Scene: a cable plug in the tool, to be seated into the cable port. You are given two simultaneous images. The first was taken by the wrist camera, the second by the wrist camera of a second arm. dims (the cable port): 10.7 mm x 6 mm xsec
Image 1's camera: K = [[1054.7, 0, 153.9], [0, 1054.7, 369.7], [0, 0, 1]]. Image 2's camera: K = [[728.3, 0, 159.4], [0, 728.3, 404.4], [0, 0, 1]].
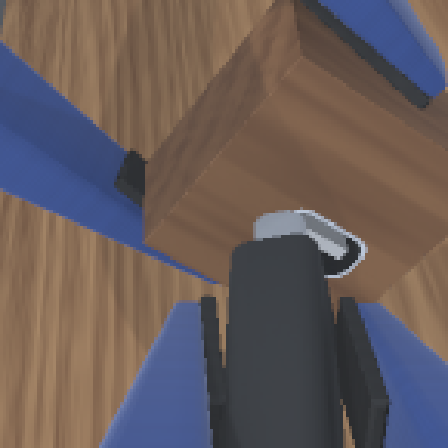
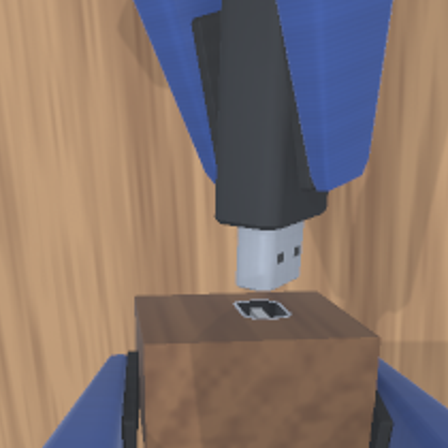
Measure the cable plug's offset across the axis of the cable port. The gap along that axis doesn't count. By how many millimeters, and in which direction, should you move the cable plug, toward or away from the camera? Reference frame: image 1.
4.4 mm away from the camera
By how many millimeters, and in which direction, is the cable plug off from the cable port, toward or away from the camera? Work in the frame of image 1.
4.4 mm toward the camera
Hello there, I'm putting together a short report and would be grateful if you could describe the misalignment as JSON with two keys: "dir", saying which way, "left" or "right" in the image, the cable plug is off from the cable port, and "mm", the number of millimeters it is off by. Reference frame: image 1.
{"dir": "left", "mm": 3.6}
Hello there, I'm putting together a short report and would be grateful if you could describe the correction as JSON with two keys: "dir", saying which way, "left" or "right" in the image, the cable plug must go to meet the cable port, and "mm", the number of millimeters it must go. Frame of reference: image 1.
{"dir": "right", "mm": 3.6}
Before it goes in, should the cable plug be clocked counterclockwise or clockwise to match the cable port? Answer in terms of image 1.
counterclockwise
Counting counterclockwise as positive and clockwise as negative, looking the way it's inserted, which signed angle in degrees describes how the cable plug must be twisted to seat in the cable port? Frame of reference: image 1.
40.7°
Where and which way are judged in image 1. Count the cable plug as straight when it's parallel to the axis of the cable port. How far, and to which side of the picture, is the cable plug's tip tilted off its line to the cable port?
3.9° to the right
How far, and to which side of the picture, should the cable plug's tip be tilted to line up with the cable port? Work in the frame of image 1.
3.9° to the left
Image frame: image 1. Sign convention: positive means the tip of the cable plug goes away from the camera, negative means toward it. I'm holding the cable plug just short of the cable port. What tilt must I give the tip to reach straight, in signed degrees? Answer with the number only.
-3.5
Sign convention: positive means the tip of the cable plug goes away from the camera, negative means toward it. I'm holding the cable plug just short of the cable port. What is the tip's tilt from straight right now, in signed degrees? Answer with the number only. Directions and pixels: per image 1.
3.5
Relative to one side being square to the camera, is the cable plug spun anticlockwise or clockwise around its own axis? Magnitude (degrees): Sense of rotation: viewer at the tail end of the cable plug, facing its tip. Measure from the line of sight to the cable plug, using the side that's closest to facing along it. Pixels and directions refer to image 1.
anticlockwise, 10.4°
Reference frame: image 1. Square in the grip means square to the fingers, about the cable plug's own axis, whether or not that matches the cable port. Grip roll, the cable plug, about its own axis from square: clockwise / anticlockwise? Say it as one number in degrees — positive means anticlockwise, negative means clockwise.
15.8
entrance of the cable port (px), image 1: [317, 244]
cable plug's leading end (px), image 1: [285, 248]
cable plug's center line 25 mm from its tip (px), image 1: [286, 406]
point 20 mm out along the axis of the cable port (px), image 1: [336, 366]
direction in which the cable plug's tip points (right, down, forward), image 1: [0.09, -0.68, 0.73]
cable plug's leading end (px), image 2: [268, 281]
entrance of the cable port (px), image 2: [261, 309]
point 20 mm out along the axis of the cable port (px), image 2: [266, 162]
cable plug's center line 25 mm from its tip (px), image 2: [281, 76]
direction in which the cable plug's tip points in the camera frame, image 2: [0.00, 0.90, 0.43]
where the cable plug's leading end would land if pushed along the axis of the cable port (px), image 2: [266, 318]
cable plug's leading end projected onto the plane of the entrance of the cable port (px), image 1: [281, 220]
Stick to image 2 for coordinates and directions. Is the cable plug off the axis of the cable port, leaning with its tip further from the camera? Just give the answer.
yes
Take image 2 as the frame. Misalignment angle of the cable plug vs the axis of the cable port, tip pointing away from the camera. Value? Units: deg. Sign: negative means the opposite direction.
5.1
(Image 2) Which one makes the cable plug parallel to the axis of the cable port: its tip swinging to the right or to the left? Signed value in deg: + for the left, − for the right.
-1.4
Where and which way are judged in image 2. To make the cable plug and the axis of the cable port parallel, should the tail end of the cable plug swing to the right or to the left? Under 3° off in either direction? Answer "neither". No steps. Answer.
neither
